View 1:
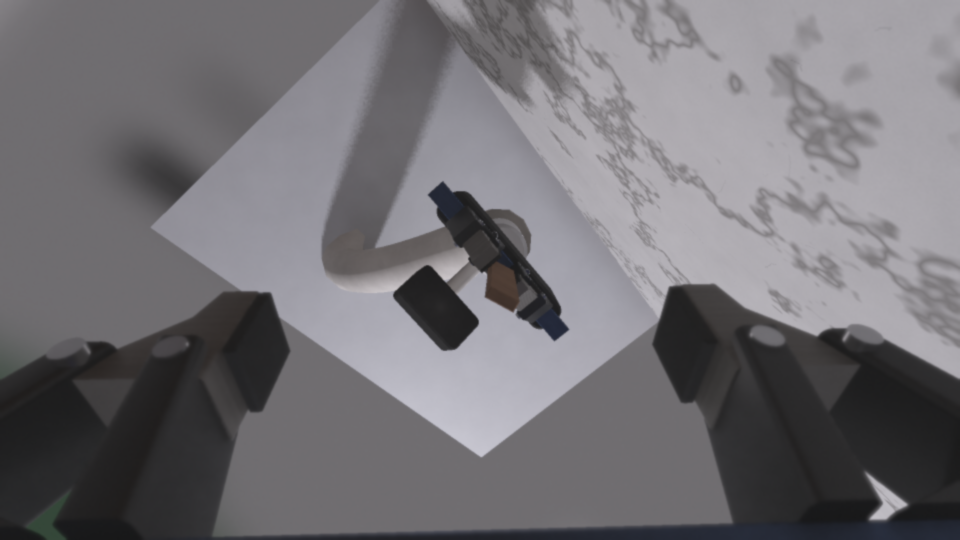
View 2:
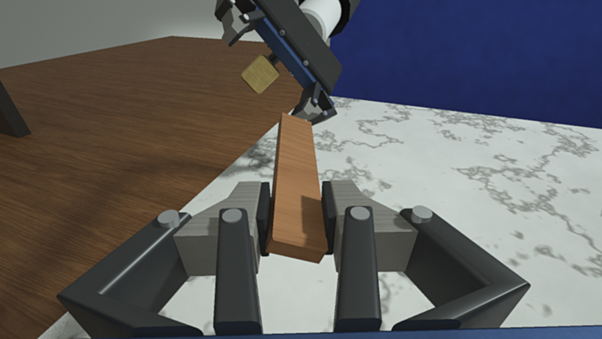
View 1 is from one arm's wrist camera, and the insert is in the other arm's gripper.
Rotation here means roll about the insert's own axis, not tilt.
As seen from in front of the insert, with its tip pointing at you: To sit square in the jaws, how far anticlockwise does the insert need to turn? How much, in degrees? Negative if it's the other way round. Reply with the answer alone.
-20.7
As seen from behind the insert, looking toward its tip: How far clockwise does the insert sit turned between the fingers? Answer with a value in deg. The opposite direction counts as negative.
20.7
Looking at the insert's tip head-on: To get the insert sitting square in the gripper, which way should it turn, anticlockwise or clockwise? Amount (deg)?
Clockwise, 20.7 degrees
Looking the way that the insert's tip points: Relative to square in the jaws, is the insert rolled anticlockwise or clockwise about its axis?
Clockwise
